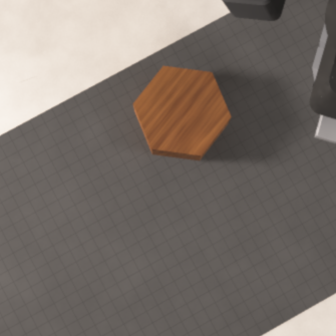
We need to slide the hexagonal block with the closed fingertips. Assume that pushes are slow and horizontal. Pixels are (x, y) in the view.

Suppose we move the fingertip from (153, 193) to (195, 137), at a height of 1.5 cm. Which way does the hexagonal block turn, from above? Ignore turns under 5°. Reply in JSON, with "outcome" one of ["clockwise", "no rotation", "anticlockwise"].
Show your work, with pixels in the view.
In the view, it goes mostly up.
The center of mass is at (181, 114).
The push's line passes right of the center of mass.
Pushing up, right of the center of mass, turns it counterclockwise.
Answer: {"outcome": "anticlockwise"}
